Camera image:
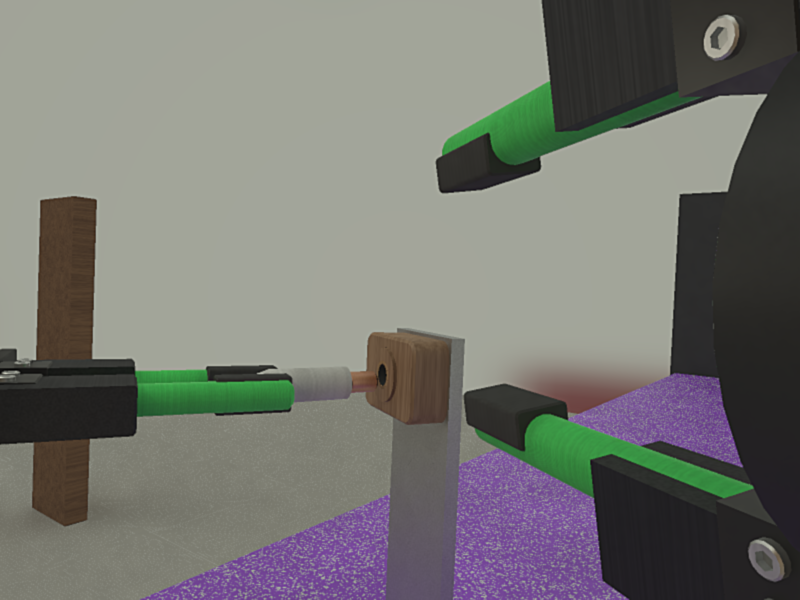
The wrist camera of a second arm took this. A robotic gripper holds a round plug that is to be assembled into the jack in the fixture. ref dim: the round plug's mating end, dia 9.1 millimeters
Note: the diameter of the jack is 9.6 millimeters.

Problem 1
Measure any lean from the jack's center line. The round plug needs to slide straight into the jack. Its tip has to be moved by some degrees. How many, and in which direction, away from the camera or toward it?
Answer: 4 degrees, toward the camera.
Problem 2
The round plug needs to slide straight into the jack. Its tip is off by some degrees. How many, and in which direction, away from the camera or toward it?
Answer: 4 degrees, away from the camera.
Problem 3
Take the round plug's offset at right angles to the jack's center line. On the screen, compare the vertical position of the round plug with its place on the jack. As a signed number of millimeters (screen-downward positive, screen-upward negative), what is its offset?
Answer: +2.6 mm
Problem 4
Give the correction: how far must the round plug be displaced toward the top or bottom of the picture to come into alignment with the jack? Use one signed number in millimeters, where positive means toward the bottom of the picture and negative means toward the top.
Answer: -2.6 mm
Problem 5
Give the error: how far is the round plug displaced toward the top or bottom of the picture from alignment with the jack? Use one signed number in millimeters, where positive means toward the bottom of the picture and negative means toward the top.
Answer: +2.6 mm
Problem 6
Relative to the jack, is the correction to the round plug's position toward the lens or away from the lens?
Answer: Toward the lens
